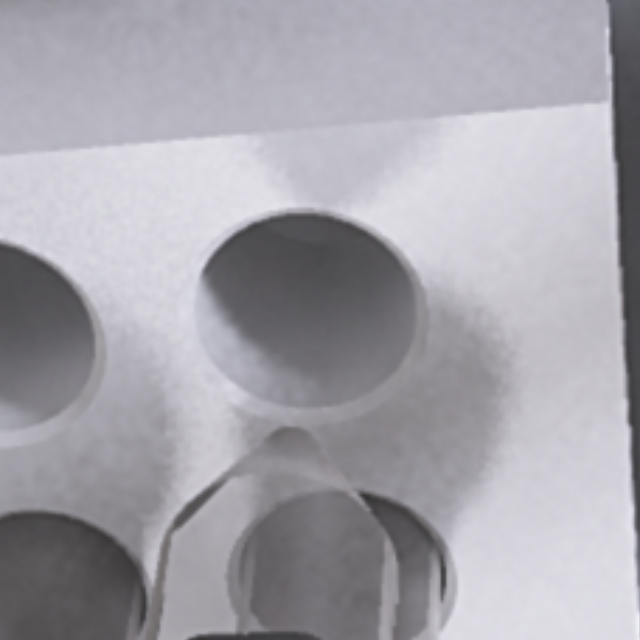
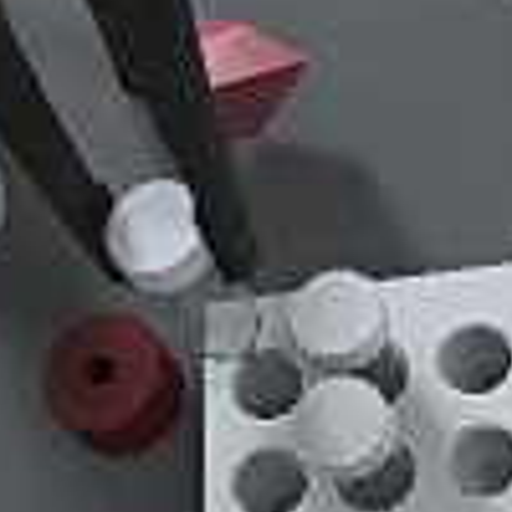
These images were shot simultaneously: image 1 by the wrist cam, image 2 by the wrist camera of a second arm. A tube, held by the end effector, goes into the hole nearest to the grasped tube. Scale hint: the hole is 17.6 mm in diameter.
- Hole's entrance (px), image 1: (304, 319)
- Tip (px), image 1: (291, 450)
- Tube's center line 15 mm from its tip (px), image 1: (277, 572)
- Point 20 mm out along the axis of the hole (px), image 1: (287, 466)
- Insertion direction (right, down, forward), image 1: [0.07, -0.69, 0.72]
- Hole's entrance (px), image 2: (267, 385)
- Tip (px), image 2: (244, 353)
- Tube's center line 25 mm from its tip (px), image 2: (210, 306)
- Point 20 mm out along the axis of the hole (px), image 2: (243, 351)
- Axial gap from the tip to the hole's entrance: 18 mm
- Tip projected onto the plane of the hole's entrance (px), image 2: (267, 384)
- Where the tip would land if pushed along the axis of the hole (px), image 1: (306, 318)
